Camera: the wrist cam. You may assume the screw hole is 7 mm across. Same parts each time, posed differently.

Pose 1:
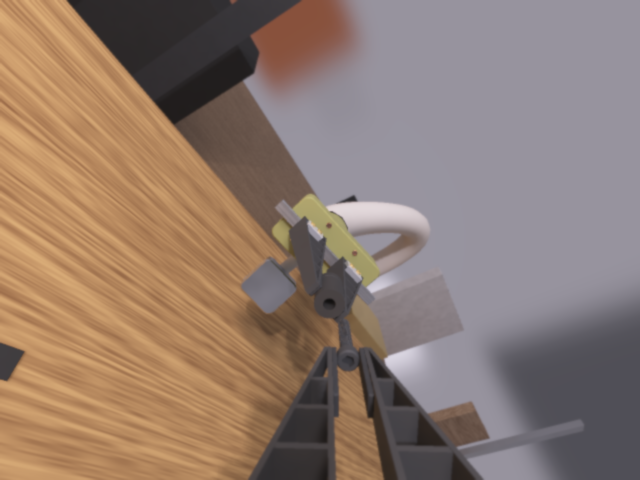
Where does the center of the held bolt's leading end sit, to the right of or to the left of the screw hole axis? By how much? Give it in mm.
Right, 6.7 mm
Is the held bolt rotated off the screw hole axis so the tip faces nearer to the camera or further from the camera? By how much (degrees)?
Further, 3.8°
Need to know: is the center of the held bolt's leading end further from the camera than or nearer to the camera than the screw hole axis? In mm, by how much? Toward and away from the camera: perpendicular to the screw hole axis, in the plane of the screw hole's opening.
Further, 5.6 mm

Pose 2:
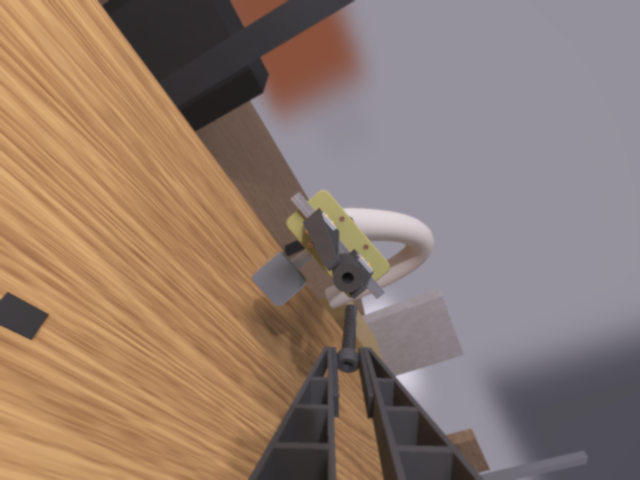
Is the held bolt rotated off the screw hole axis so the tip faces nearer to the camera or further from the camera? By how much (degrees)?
Nearer, 15.9°
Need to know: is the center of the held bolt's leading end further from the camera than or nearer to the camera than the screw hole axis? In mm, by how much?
Further, 9.1 mm

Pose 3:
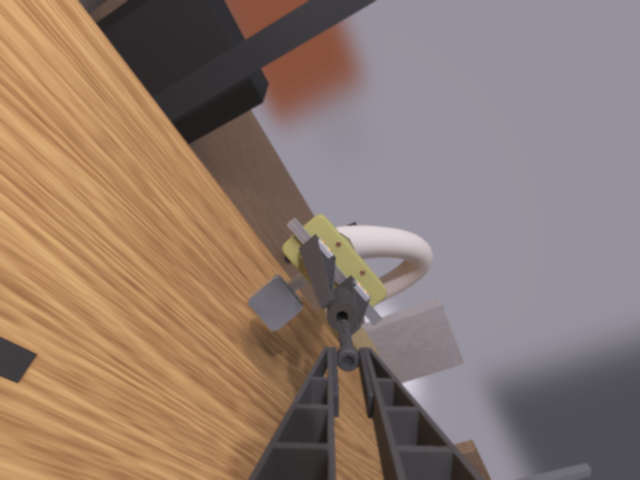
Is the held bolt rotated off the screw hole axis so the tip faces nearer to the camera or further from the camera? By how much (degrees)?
0.0°
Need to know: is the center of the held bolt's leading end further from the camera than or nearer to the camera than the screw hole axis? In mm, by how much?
Nearer, 1.3 mm

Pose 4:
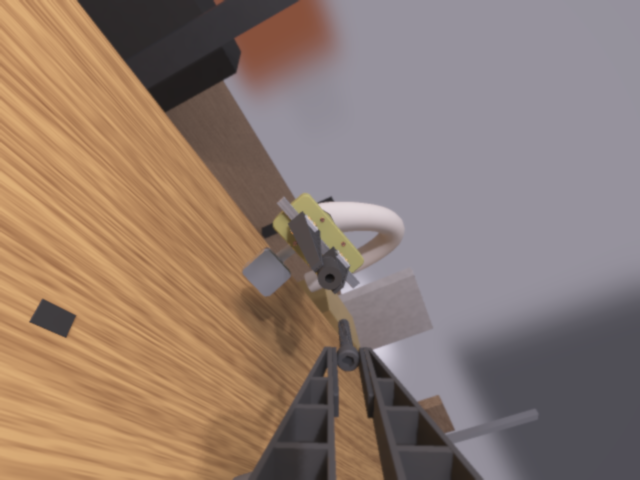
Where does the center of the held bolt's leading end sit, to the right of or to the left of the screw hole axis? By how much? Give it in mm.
Right, 1.0 mm
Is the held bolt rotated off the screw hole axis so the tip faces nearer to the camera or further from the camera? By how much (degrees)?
Further, 4.6°
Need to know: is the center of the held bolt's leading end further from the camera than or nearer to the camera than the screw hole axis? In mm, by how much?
Further, 3.1 mm
